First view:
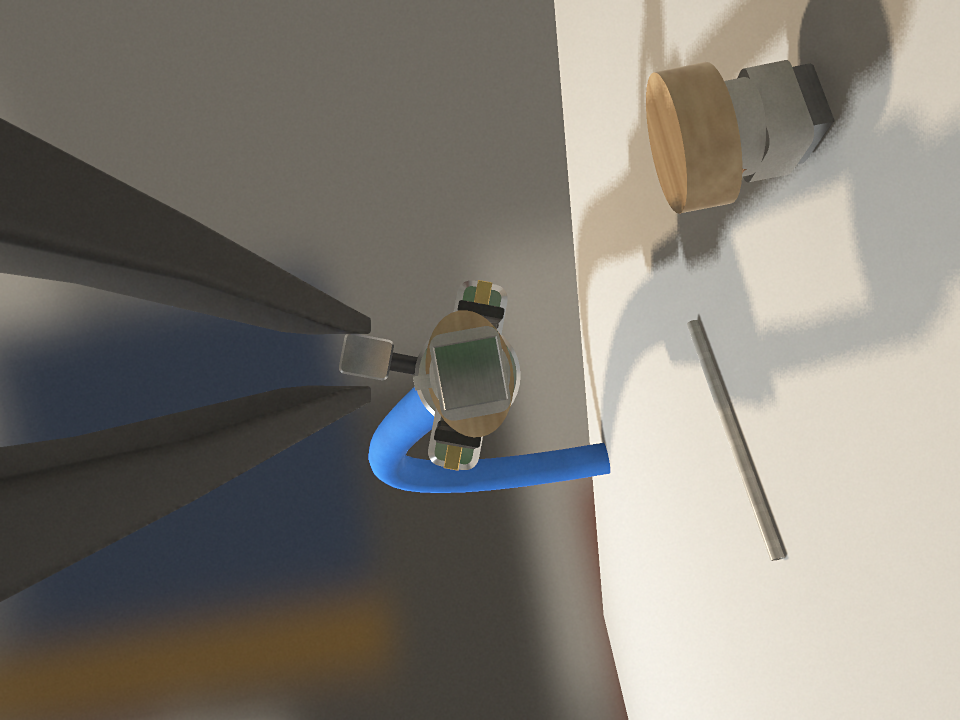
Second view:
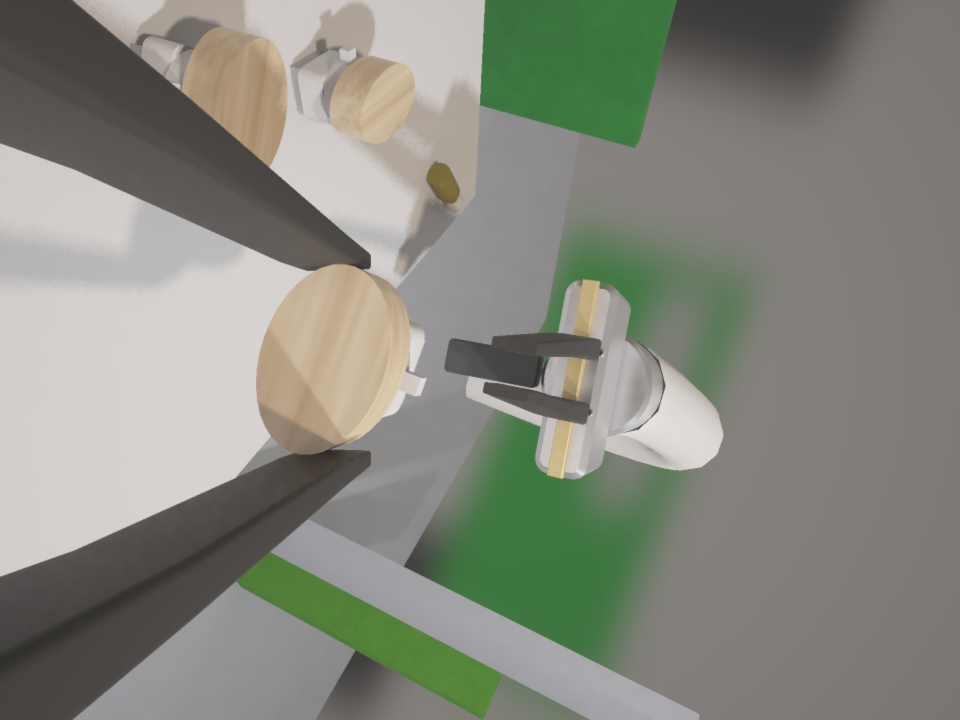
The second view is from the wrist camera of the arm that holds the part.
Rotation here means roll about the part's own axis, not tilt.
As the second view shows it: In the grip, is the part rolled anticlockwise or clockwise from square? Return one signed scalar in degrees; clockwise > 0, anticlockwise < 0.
21
